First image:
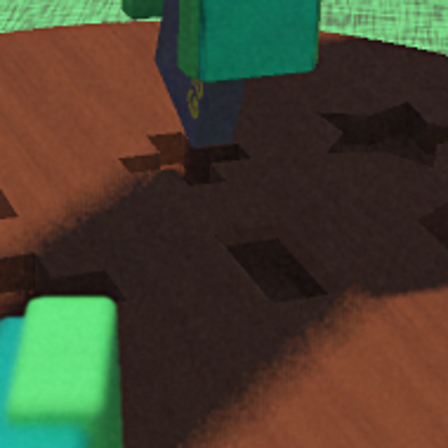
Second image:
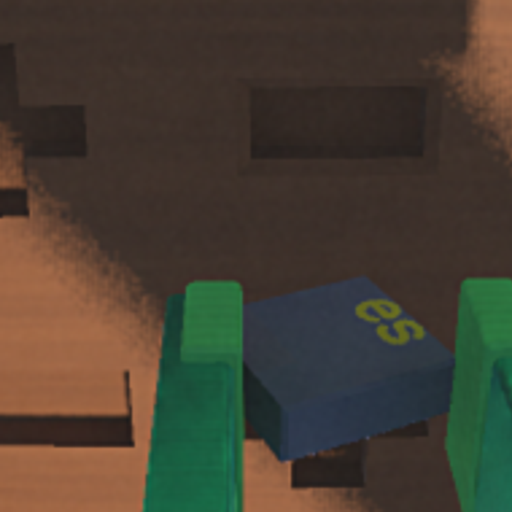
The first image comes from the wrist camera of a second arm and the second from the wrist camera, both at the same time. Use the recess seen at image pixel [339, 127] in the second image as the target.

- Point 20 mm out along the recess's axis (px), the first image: [282, 164]
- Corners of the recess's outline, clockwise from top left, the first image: [224, 236], [278, 229], [332, 288], [276, 297]
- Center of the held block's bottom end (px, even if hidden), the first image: [192, 102]
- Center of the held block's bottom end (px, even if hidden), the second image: [284, 318]
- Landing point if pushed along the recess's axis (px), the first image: [187, 251]
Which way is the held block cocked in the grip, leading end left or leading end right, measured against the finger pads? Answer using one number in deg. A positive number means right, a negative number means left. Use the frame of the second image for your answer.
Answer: -24.4
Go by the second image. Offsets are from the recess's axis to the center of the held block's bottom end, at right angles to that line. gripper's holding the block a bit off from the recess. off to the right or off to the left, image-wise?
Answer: to the left
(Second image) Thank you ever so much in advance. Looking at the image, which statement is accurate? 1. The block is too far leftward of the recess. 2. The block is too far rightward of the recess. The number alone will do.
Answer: 1
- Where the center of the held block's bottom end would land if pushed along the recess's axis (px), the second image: [277, 219]
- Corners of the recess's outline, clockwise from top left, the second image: [249, 91], [429, 91], [425, 163], [250, 164]
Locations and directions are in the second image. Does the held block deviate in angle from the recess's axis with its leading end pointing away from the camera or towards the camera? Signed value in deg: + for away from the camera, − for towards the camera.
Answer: -5.9
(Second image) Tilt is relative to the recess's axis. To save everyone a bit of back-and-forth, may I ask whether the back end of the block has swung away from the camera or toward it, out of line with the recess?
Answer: Away
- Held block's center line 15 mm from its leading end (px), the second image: [341, 379]
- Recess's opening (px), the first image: [277, 261]
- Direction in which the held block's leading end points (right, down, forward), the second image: [-0.42, -0.43, 0.80]
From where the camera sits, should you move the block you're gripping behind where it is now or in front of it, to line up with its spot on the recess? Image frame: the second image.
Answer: In front
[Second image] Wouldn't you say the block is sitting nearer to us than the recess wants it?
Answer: No
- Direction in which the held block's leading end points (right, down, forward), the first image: [-0.16, 0.63, 0.76]
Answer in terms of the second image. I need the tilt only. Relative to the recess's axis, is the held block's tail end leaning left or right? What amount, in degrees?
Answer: 23.8° right
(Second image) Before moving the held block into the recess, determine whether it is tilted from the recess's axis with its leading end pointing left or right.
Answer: Left
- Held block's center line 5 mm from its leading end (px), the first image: [196, 83]
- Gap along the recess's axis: 30.3 mm
